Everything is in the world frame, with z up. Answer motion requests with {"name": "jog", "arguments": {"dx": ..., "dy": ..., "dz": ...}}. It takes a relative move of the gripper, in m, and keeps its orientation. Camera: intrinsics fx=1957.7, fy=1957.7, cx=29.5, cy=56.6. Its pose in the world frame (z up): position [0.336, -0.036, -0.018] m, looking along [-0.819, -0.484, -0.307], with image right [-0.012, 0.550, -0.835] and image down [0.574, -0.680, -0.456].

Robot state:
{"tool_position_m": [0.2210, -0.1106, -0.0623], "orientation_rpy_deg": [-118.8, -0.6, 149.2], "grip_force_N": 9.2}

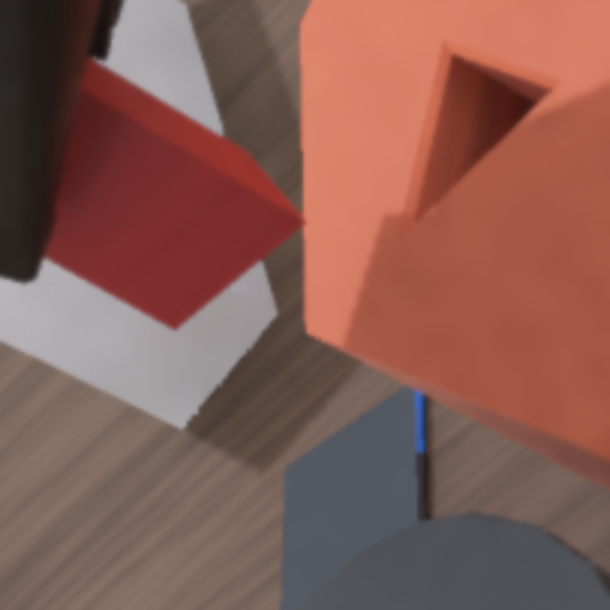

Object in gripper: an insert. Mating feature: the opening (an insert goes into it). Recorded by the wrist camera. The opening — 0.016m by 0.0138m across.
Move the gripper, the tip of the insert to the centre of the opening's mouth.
{"name": "jog", "arguments": {"dx": -0.0065, "dy": 0.0142, "dz": -0.0109}}

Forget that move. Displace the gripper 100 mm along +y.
{"name": "jog", "arguments": {"dx": 0.0000, "dy": 0.1000, "dz": 0.0000}}
